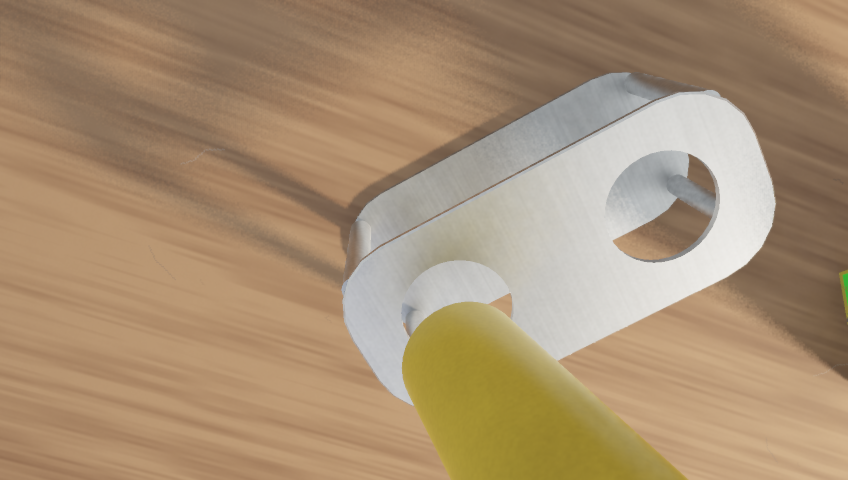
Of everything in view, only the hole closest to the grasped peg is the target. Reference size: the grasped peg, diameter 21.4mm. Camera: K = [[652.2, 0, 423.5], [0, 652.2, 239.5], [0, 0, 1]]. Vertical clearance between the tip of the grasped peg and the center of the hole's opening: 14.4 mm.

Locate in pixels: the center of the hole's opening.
[457, 312]
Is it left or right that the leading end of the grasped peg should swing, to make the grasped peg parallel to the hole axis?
Right
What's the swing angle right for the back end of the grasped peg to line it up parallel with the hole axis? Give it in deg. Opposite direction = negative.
-12
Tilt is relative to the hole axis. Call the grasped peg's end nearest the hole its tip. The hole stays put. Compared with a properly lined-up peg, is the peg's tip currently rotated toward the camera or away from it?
The tip is rotated 4° away from the camera.
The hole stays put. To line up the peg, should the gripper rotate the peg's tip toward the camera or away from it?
Rotate the tip 4° toward the camera.
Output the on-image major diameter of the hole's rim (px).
113 px
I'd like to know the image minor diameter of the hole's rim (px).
101 px
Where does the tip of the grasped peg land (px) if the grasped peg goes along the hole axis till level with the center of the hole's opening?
[451, 320]
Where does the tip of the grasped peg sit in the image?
[460, 357]
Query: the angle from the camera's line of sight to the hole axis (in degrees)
27°
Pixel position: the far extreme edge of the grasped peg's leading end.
[471, 401]
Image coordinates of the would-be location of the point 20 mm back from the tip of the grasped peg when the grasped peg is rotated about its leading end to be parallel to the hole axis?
[476, 427]
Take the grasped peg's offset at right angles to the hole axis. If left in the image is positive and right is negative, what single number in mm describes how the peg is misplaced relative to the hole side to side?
+1 mm
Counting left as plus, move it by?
-1 mm
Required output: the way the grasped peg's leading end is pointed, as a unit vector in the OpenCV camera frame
[-0.24, -0.22, 0.95]
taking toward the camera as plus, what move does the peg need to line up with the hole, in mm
+1 mm
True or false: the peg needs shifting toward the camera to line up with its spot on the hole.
True
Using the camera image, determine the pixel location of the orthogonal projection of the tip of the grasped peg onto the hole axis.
[466, 349]
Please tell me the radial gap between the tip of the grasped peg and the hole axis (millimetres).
2 mm
